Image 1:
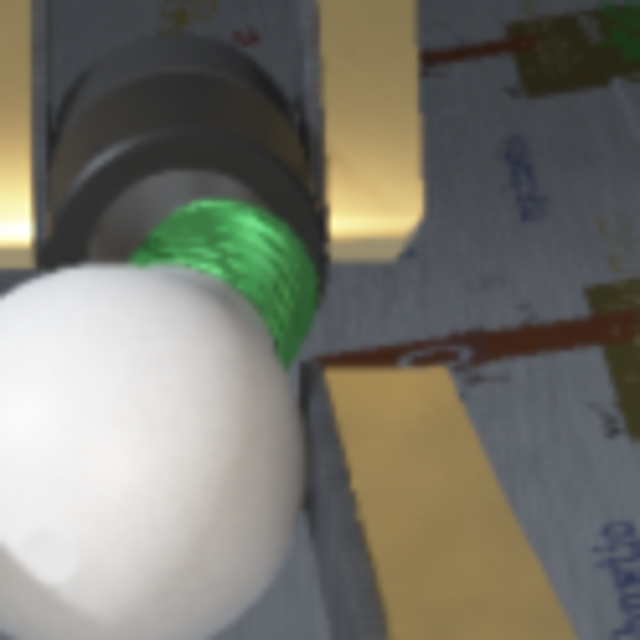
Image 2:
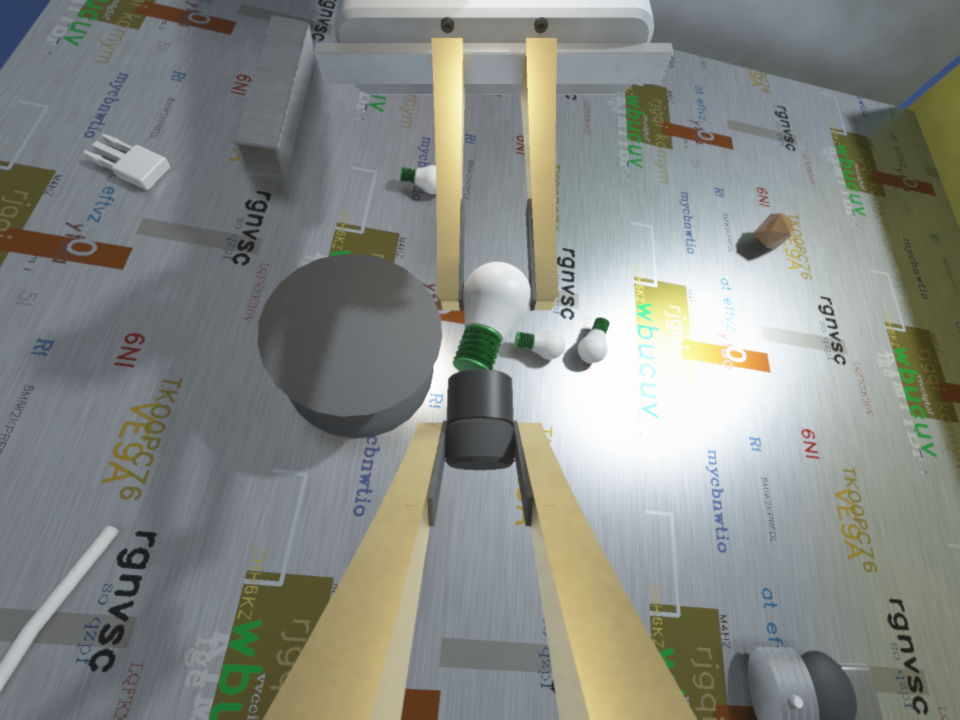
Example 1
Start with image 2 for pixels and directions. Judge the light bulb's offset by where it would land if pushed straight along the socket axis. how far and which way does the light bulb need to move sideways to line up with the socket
3 mm right
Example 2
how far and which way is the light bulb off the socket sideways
3 mm left
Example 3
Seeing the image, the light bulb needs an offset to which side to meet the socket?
The right
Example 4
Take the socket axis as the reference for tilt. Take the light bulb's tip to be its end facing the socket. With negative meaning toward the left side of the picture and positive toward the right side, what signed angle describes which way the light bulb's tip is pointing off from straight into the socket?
-17.9°
